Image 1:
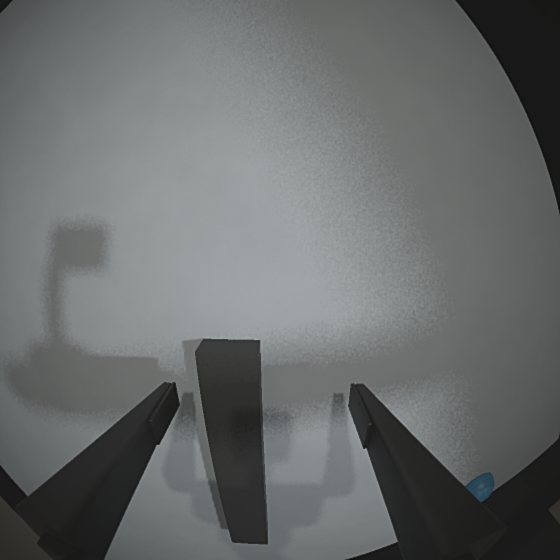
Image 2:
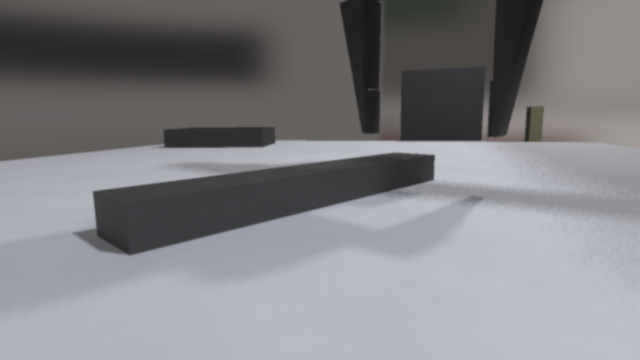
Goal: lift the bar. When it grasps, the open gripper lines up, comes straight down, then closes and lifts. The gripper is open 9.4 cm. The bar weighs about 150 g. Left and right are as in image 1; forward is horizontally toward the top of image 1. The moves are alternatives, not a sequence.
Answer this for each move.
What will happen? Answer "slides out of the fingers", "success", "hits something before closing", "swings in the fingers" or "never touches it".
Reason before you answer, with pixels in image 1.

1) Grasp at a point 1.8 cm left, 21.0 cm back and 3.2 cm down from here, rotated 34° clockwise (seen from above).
Open fingertips: (212, 516) and (290, 541)
Their height above the table: 0.4 cm
Way in: clear.
The fingers overlap it by 1.6 cm from their tips.
They meet a corner or a slope.
That's too steep for friction to hold.
Answer: slides out of the fingers

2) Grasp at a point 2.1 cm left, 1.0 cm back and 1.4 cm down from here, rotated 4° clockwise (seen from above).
Open fingertips: (155, 387) and (307, 401)
Their height above the table: 2.3 cm
Way in: clear.
Between the pads: nothing. They close 0.3 cm short of it.
Answer: never touches it

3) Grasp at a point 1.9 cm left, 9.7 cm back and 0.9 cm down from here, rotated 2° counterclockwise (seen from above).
Open fingertips: (182, 484) and (305, 489)
Their height above the table: 2.7 cm
Way in: clear.
Between the pads: nothing. They close 0.7 cm short of it.
Answer: never touches it

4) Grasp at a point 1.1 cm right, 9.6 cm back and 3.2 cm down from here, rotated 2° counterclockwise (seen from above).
Open fingertips: (223, 467) and (339, 464)
Their height above the table: 0.4 cm
Way in: a finger hits the bar at (219, 486).
Answer: hits something before closing

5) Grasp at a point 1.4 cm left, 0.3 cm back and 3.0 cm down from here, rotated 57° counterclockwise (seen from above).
Open fingertips: (209, 419) and (282, 315)
Their height above the table: 0.6 cm
Way in: a finger hits the bar at (207, 433).
Answer: hits something before closing
